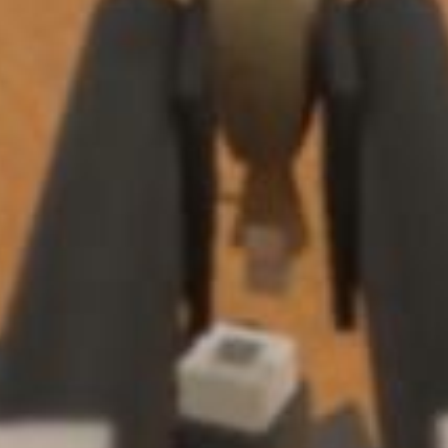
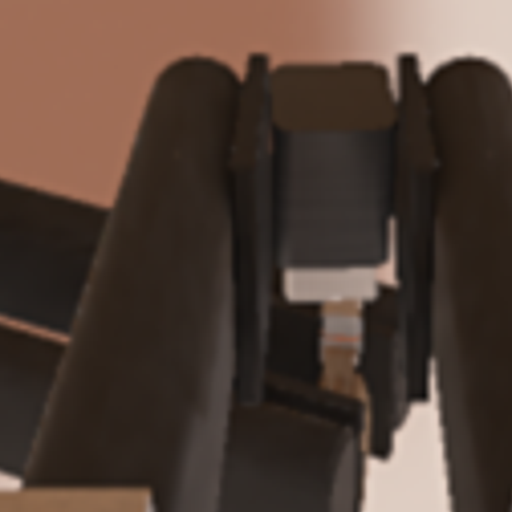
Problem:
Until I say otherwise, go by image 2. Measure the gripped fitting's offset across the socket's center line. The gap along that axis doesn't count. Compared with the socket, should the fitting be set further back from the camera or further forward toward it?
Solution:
Further forward
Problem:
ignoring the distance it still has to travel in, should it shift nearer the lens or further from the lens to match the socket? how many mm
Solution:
nearer the lens, 3.7 mm
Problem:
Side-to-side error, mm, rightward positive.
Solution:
1.5 mm
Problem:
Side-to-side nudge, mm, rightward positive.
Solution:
-1.5 mm
